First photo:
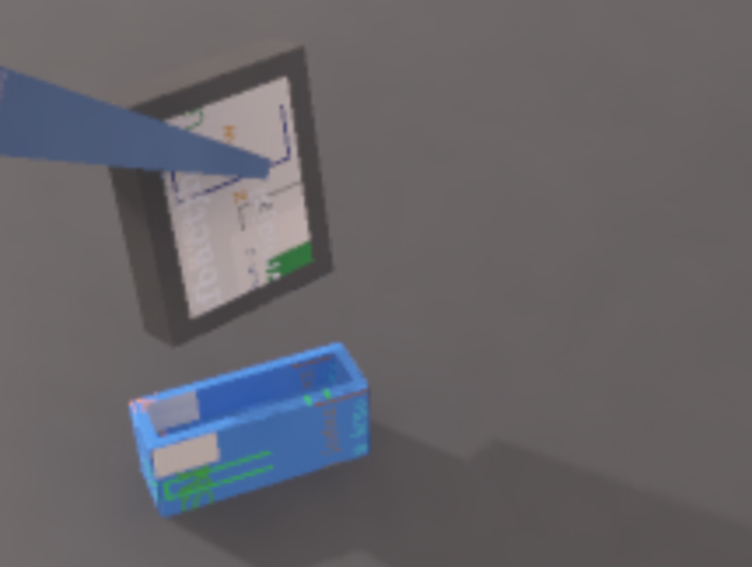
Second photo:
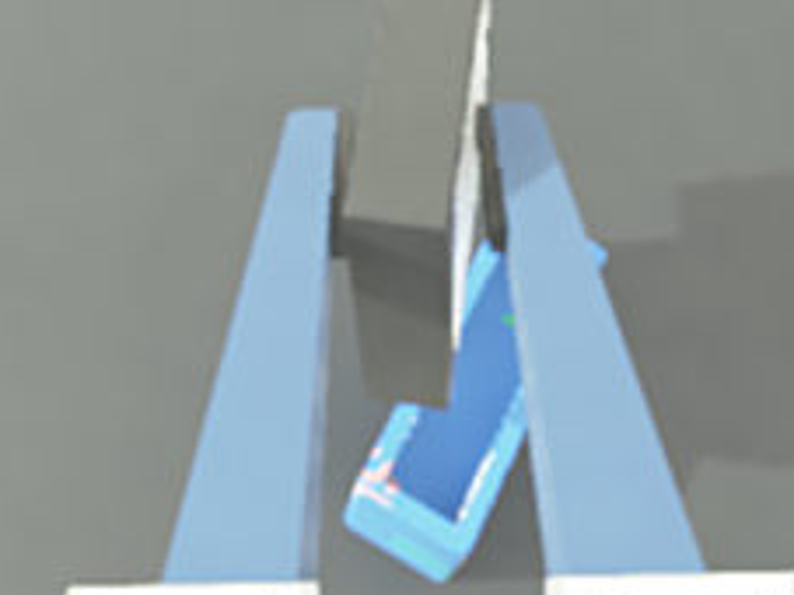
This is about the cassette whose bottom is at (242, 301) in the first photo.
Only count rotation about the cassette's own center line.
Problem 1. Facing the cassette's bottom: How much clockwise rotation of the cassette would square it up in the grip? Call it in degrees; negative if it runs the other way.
10
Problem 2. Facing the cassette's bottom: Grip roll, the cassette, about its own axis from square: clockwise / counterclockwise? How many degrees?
10° counterclockwise
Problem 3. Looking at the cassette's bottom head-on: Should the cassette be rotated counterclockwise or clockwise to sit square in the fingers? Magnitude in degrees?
10° clockwise
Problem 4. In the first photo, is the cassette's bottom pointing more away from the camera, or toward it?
away
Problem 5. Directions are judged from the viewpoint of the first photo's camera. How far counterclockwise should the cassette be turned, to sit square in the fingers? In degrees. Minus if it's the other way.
10
